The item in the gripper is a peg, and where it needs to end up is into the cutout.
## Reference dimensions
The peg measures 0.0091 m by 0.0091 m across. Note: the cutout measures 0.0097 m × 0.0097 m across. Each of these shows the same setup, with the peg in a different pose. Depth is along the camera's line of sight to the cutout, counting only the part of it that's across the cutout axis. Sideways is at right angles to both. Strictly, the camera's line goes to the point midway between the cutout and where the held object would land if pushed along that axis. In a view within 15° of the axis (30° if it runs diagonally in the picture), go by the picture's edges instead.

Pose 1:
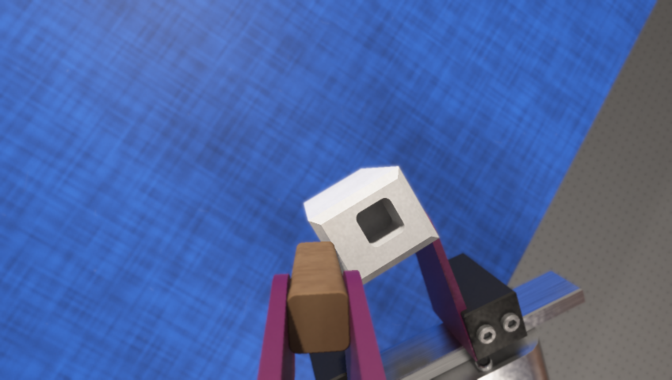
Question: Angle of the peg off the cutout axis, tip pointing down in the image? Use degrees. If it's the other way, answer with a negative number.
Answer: -1.3

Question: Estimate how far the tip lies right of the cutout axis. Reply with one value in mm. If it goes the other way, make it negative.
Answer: -16

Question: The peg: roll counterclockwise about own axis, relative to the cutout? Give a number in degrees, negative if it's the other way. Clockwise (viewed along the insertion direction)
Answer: -28.2
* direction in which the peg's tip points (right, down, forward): [-0.06, -0.06, 1.00]

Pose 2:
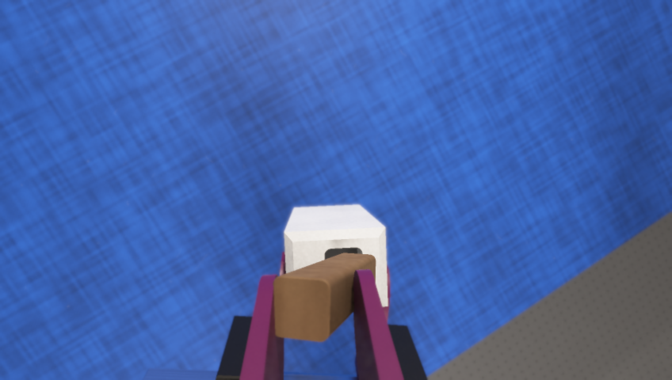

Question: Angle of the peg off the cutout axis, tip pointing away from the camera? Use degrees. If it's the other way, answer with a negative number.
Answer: 13.4

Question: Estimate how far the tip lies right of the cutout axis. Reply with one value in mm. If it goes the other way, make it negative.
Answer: 2

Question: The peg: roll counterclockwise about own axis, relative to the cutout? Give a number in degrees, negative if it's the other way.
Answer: -3.2
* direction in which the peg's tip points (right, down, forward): [0.27, 0.06, 0.96]

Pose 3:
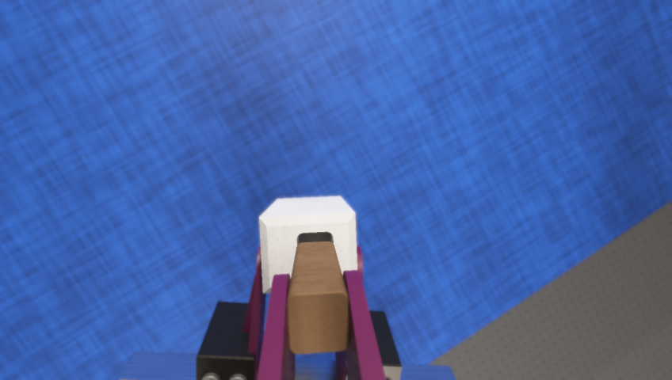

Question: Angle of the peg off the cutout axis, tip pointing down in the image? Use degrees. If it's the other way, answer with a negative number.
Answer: 0.0

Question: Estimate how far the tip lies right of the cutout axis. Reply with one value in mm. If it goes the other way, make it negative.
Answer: 0

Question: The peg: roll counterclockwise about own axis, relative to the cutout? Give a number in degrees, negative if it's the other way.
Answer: 0.0
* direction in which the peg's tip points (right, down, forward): [-0.06, -0.06, 1.00]

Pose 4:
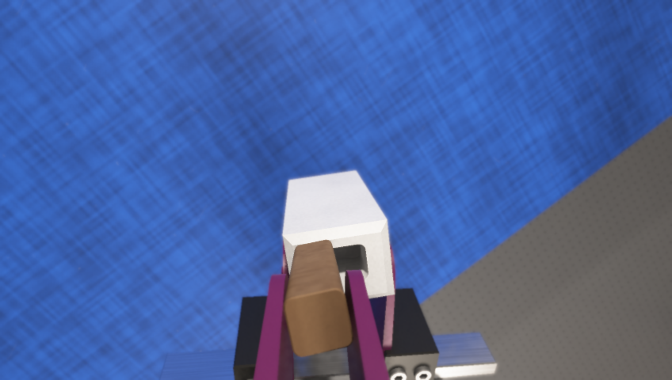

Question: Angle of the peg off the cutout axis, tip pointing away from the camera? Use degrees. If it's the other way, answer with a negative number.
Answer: 11.2

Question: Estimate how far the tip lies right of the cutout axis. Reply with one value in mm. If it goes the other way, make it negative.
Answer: -7

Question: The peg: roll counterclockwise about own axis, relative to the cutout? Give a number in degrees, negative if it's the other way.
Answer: 3.2
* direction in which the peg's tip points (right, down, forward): [-0.06, -0.06, 1.00]

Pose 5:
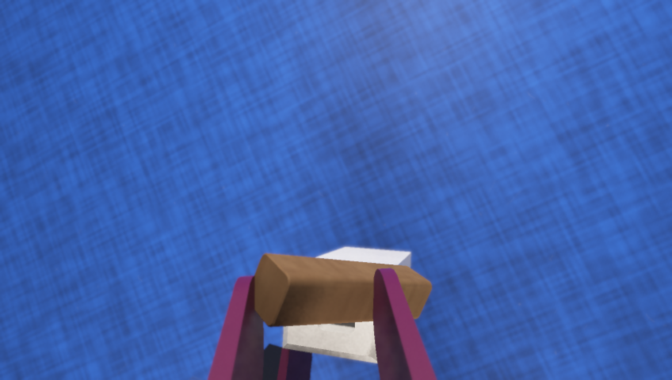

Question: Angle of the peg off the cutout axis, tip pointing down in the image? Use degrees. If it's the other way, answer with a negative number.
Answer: 8.7

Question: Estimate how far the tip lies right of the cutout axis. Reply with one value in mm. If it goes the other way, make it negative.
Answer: 19

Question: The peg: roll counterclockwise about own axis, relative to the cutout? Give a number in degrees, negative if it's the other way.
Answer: -22.6
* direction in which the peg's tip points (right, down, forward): [0.72, 0.18, 0.67]

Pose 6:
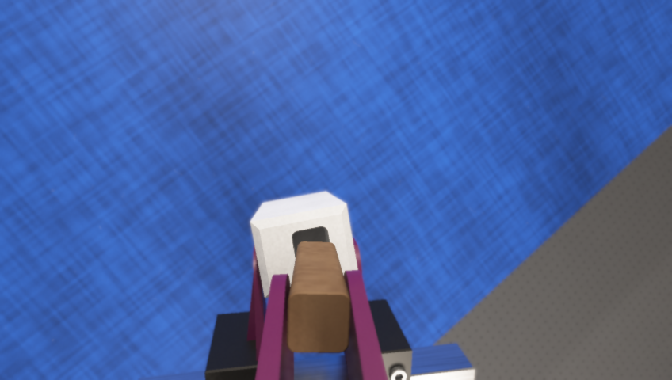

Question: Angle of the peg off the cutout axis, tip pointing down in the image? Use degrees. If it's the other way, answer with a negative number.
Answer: -0.5

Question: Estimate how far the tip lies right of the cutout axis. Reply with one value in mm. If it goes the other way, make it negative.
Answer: 0

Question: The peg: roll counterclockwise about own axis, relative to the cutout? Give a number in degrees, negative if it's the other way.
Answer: -12.1
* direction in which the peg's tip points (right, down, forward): [-0.06, -0.06, 1.00]

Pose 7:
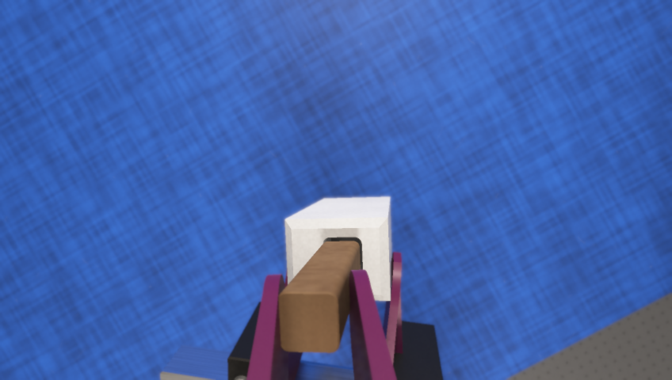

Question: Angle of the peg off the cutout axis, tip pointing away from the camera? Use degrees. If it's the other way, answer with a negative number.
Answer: 0.1

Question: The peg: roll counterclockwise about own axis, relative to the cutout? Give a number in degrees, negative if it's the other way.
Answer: 0.0
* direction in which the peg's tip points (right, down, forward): [0.14, -0.07, 0.99]

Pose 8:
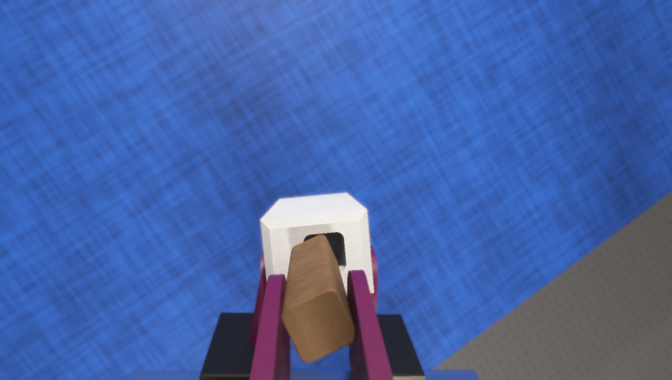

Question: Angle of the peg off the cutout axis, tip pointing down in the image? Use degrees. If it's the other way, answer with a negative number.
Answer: -2.0

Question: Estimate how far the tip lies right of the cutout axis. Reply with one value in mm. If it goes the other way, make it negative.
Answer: -3

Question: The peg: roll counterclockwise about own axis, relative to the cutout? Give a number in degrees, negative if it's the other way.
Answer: 19.3
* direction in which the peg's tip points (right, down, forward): [-0.07, -0.10, 0.99]
